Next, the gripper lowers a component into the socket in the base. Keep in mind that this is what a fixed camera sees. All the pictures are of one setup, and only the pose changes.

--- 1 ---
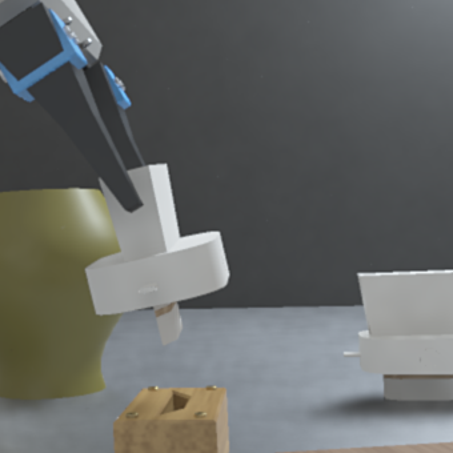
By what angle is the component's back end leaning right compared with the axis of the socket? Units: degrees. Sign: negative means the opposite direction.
-10.6
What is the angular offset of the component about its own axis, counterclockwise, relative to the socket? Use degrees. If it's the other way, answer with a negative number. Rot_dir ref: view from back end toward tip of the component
0.0
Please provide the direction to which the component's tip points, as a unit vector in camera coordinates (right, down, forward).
[0.24, 0.97, 0.07]
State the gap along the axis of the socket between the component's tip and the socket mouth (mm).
23.5 mm

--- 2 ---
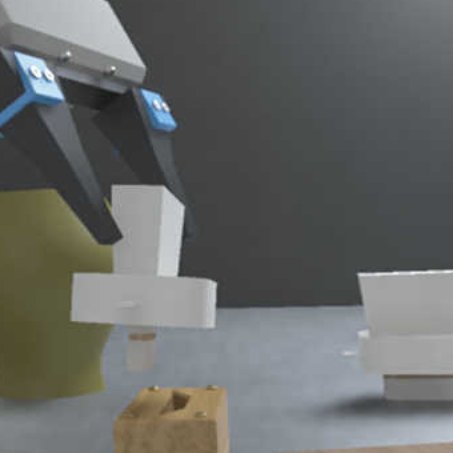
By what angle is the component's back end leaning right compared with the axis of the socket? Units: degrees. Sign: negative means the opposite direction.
5.3
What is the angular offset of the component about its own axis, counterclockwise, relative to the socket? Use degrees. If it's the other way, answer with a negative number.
-1.5
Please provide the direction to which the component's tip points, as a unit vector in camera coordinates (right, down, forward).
[-0.05, 1.00, -0.05]
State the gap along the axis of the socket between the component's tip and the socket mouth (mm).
12.7 mm

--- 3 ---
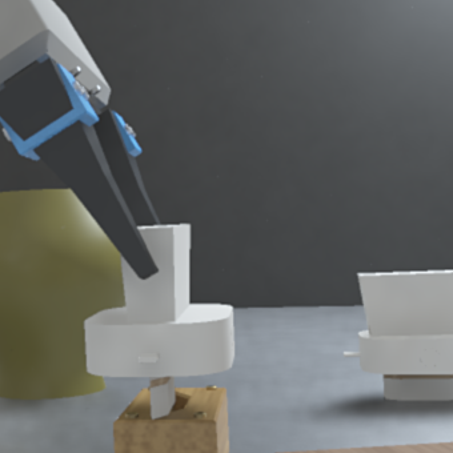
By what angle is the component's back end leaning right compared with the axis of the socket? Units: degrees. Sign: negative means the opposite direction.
-0.1
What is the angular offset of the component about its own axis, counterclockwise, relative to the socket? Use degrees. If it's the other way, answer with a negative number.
0.0
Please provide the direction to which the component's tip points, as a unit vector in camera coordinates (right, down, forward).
[0.05, 1.00, 0.04]
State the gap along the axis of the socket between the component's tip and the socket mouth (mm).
0.9 mm
